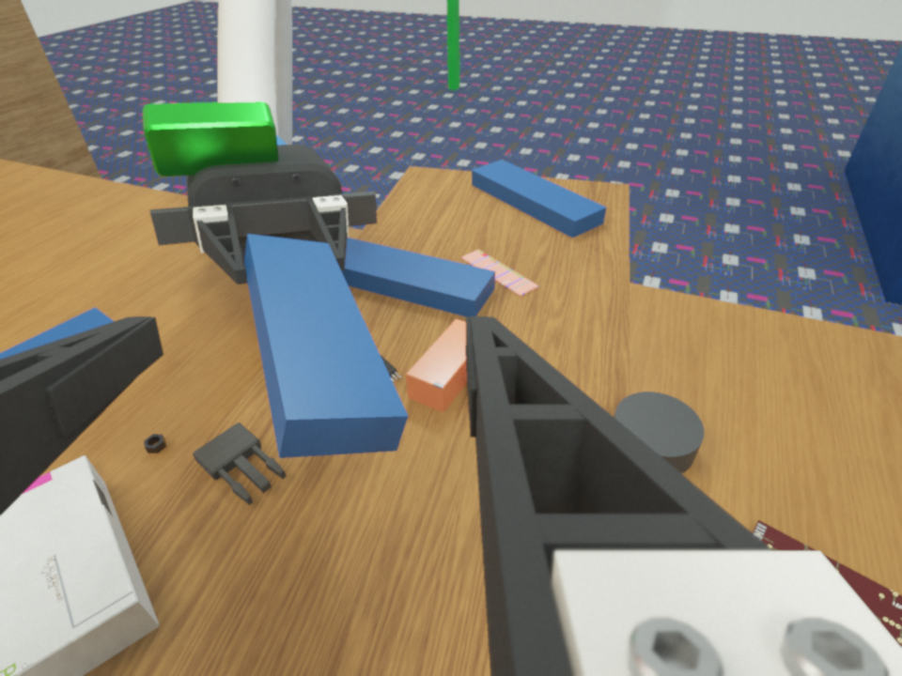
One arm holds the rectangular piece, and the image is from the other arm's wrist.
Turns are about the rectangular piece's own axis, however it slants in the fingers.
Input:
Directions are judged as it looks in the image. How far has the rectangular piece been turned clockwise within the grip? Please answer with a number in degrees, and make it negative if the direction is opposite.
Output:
+14

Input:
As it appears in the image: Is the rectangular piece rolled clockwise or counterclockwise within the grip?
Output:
clockwise

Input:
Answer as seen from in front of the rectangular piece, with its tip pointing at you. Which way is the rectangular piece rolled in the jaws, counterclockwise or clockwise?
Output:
clockwise

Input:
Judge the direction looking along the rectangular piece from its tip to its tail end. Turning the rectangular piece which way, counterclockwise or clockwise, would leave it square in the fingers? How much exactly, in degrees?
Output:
counterclockwise, 14°
